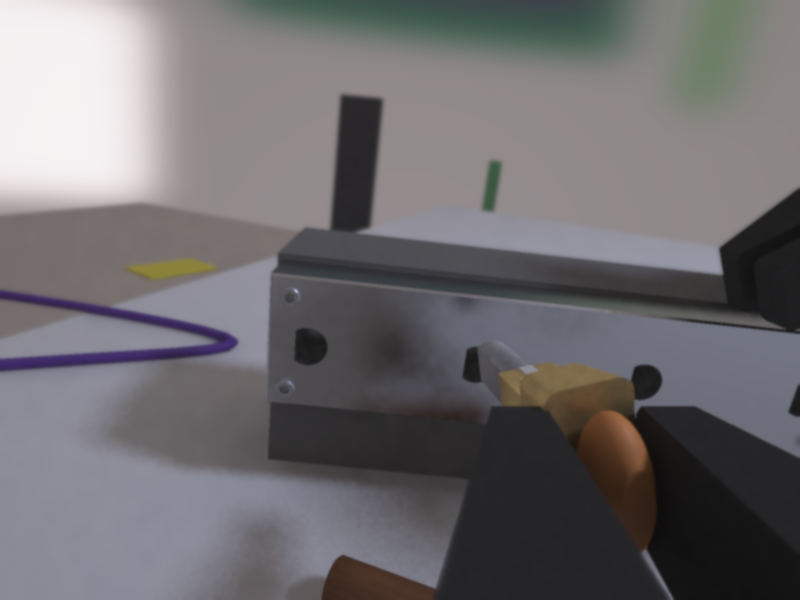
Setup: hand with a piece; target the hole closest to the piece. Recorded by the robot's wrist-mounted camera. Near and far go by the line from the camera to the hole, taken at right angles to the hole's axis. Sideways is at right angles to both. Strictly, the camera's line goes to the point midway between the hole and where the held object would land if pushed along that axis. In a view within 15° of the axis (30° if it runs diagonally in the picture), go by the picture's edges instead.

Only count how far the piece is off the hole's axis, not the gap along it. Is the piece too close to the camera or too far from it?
Too close

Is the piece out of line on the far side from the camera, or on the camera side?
On the camera side, 11.7 mm.

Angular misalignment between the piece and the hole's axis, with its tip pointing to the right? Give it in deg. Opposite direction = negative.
-10.9

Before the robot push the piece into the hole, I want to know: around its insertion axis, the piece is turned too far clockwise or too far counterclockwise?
Too far counterclockwise

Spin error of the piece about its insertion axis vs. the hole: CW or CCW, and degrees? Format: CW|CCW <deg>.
CCW 15.0
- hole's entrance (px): (476, 364)
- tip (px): (490, 360)
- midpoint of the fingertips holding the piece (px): (584, 455)
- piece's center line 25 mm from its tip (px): (541, 412)
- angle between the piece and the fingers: 11.1°
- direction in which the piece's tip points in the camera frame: [-0.19, -0.25, 0.95]
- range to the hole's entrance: 14.6 cm
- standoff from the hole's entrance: 25.1 mm
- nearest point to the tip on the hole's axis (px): (492, 410)
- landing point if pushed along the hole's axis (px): (474, 322)
